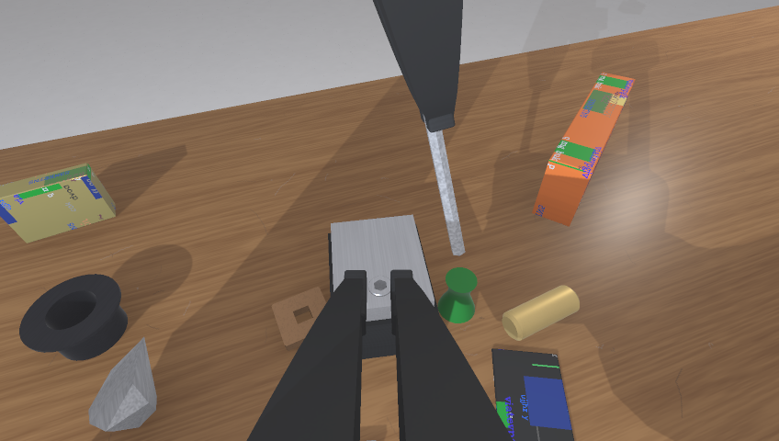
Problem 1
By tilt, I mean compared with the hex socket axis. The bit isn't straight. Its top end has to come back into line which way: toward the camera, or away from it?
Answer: toward
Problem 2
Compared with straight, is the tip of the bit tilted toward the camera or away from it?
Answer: The tip is tilted 13° toward the camera.
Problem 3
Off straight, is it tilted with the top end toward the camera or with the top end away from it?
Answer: Top away
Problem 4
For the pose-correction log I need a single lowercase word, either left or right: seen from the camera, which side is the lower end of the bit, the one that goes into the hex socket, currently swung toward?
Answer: right
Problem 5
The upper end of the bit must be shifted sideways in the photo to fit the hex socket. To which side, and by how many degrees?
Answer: Right, 15°
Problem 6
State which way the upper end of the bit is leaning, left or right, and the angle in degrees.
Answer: Left, 15 degrees
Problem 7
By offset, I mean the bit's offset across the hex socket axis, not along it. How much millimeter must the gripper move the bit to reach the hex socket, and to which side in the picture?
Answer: 39.0 mm to the left
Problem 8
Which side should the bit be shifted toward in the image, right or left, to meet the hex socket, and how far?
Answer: Left, 39.0 mm
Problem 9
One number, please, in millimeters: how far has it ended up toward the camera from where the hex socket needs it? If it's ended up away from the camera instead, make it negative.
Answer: -5.9 mm
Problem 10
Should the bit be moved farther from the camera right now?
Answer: No
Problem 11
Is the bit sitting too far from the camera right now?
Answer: Yes
